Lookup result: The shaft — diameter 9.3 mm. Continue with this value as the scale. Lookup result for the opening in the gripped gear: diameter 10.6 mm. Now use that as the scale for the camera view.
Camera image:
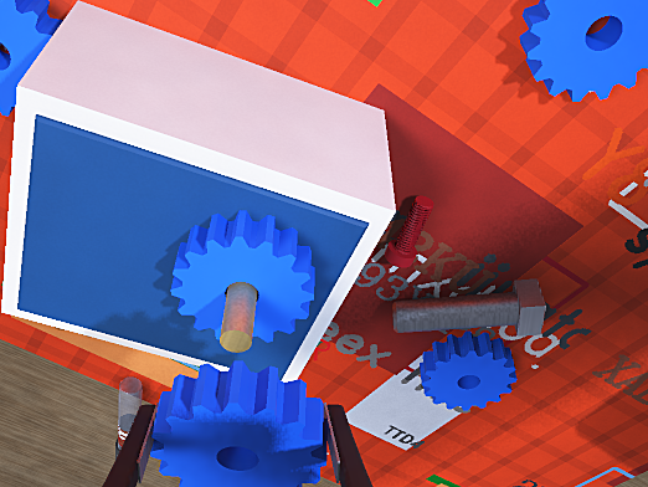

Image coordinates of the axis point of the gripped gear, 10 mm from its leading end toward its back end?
(238, 449)
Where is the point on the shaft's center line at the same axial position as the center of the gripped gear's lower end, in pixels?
(226, 411)
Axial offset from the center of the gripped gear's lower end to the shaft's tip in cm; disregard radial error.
2.53 cm
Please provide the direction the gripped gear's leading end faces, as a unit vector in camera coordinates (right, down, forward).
[0.08, -0.71, 0.70]
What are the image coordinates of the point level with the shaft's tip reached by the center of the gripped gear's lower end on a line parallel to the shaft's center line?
(250, 347)
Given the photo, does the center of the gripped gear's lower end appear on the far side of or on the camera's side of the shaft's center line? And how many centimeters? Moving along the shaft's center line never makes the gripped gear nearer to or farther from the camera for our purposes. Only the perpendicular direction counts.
Far side, 0.17 cm
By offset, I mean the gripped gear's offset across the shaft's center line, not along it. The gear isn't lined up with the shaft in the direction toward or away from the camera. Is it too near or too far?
Too far
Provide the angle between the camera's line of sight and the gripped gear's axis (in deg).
52.8°
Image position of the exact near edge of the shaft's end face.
(236, 330)
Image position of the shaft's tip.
(235, 341)
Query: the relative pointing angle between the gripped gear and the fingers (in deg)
27.2°
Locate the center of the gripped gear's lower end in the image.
(242, 417)
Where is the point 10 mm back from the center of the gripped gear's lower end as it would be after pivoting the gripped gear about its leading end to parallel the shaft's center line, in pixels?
(238, 449)
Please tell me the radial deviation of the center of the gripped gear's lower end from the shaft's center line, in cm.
0.47 cm
